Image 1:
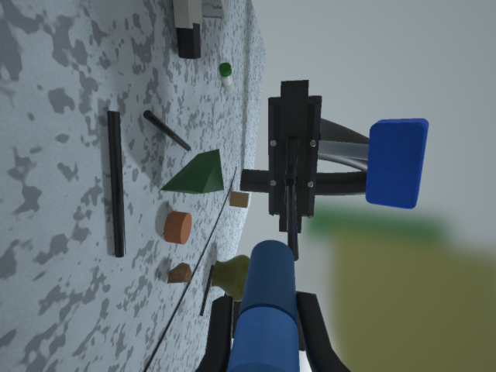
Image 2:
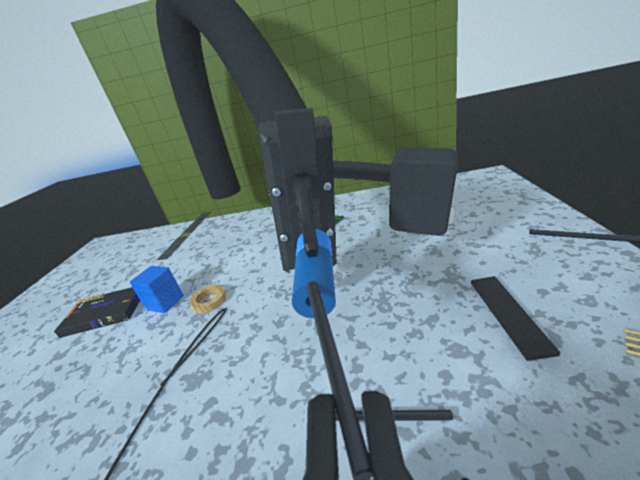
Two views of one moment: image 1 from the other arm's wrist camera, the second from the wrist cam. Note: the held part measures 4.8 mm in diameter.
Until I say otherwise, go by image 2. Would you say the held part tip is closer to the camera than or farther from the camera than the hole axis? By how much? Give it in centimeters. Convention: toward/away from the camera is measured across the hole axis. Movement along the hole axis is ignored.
0.89 cm closer
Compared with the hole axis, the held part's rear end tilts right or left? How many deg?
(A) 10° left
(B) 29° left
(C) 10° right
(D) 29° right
C
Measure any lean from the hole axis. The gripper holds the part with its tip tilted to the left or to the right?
The tip is tilted to the left.
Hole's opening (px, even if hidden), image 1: [272, 257]
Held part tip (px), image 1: [293, 258]
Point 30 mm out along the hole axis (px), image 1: [274, 222]
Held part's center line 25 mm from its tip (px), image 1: [291, 220]
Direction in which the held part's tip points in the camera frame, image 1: [-0.13, 0.53, -0.84]
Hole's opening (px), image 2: [313, 301]
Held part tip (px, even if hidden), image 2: [312, 285]
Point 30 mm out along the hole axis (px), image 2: [313, 360]
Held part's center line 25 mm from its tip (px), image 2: [324, 329]
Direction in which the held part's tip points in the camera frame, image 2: [-0.18, -0.46, 0.87]
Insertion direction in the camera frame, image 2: [-0.01, -0.48, 0.88]
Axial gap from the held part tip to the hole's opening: 0.05 cm
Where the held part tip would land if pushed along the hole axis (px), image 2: [312, 284]
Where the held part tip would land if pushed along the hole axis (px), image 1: [293, 259]
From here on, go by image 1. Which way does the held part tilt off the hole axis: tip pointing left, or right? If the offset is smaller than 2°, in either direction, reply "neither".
neither
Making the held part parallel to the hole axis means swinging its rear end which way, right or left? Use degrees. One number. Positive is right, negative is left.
0
